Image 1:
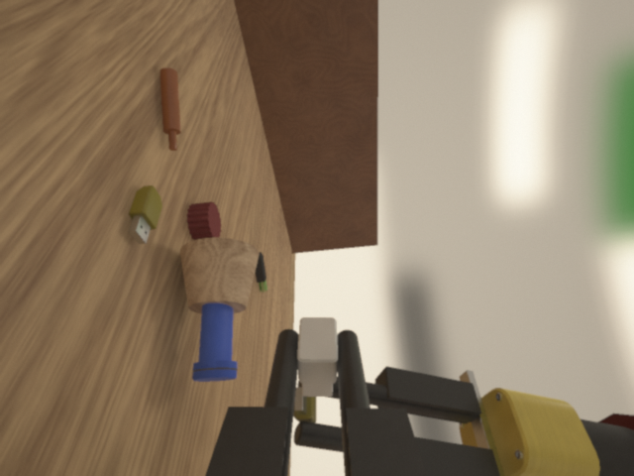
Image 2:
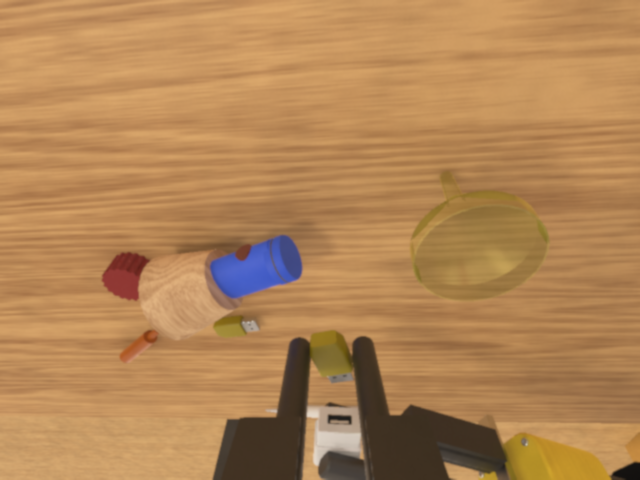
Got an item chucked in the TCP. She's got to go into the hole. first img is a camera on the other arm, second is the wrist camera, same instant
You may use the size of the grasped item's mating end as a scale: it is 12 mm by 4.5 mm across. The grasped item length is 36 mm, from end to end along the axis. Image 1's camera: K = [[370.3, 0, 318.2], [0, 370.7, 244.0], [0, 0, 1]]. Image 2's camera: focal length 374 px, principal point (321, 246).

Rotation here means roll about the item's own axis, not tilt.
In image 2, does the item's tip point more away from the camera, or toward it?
Away
